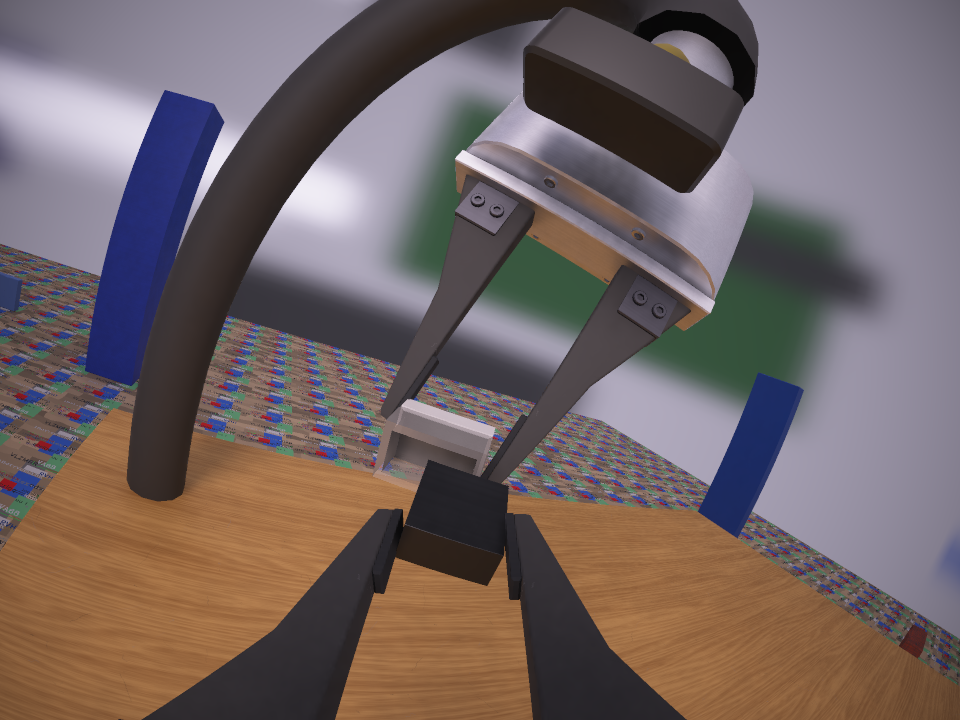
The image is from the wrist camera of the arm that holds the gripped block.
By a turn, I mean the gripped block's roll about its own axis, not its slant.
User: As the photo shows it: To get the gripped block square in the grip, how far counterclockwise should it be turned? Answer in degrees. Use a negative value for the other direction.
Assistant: 17

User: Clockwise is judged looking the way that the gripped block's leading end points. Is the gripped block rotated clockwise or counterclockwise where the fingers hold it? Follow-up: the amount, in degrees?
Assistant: Clockwise, 17°
